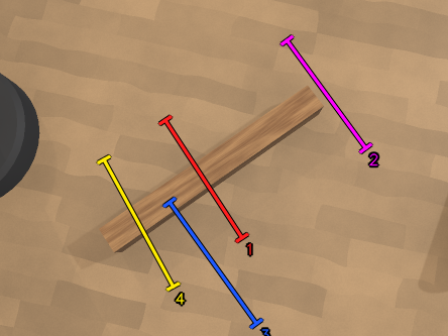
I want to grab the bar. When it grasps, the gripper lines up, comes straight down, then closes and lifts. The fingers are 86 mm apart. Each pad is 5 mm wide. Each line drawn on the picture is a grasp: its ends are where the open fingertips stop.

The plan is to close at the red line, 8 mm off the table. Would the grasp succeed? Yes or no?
Yes
